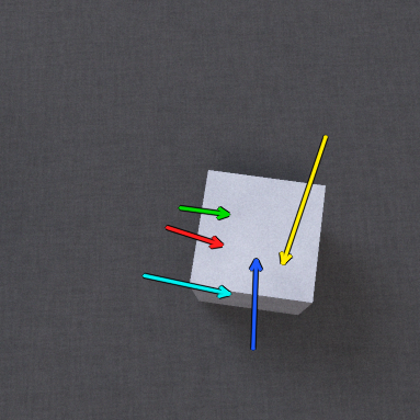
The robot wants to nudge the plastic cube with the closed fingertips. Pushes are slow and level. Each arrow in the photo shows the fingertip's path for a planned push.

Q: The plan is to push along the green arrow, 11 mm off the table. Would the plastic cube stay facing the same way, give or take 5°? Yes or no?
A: No
